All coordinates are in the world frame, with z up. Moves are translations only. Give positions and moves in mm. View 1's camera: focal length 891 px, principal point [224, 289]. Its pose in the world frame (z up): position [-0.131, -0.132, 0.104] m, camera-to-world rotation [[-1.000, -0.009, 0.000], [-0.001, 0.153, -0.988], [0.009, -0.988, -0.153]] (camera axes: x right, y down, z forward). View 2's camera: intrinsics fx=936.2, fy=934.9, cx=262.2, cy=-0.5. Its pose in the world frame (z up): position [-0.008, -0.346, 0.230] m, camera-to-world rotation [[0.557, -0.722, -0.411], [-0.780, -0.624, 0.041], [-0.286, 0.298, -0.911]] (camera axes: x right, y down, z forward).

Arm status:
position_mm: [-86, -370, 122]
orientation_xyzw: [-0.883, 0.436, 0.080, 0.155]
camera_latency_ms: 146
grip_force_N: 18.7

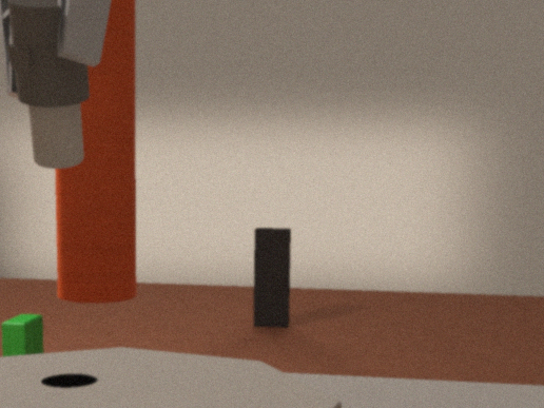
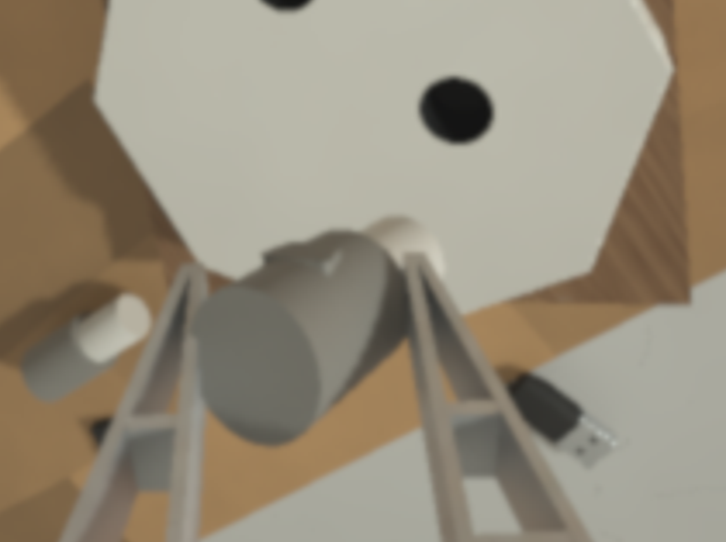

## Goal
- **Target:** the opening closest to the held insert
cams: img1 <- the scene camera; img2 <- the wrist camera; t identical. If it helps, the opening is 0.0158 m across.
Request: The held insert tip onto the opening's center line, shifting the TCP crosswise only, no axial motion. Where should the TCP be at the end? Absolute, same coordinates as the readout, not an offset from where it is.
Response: [-87, -373, 122]
